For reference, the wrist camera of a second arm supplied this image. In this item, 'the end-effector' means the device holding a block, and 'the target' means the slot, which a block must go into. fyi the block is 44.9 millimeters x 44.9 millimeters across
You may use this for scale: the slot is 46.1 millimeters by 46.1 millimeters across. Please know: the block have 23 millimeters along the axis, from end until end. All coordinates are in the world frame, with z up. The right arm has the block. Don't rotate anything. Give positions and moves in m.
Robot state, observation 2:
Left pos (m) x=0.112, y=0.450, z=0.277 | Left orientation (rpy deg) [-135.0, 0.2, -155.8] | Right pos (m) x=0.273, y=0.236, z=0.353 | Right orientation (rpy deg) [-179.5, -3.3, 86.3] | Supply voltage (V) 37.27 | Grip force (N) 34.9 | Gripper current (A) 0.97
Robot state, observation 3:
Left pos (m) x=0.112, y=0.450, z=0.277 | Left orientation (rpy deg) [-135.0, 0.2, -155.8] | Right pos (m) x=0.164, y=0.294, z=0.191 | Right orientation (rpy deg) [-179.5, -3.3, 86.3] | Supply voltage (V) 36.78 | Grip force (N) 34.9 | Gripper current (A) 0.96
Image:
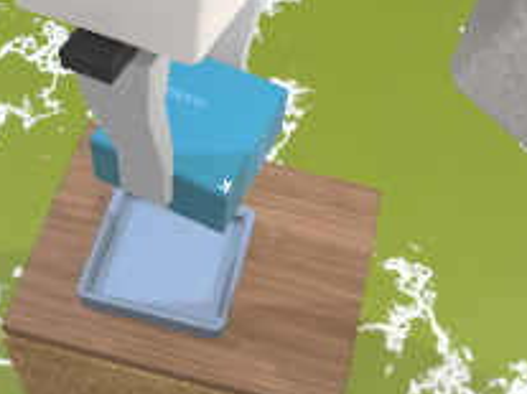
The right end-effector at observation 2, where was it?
x=0.273, y=0.236, z=0.353
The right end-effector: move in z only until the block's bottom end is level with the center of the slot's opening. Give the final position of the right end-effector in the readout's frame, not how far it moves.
x=0.164, y=0.294, z=0.146
